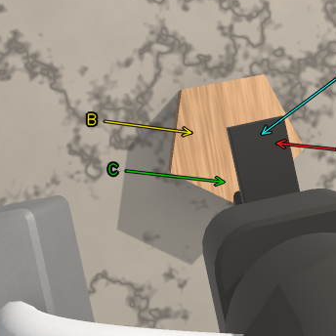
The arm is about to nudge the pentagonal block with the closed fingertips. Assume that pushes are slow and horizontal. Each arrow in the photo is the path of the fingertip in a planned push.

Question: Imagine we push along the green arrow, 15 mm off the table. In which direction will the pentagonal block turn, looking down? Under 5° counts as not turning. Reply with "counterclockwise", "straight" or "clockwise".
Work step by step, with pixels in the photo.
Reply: The push goes from (126, 170) to (223, 182).
In the photo, it goes mostly right.
The center of mass is at (230, 138).
The push's line passes below the center of mass.
Pushing right, below the center of mass, turns it counterclockwise.
Answer: counterclockwise
